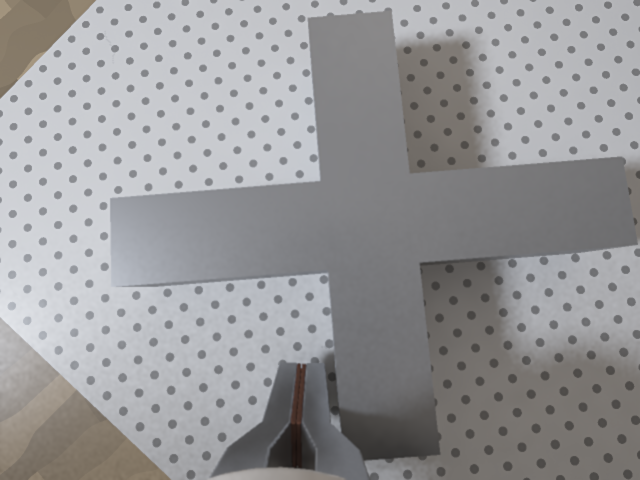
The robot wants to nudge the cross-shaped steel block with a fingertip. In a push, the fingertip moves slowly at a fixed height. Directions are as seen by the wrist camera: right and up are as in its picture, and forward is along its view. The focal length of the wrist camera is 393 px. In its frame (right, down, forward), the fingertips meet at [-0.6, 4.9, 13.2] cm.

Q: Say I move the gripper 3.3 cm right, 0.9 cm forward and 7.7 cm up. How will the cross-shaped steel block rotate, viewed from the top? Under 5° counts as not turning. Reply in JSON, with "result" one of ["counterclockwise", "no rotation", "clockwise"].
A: {"result": "no rotation"}
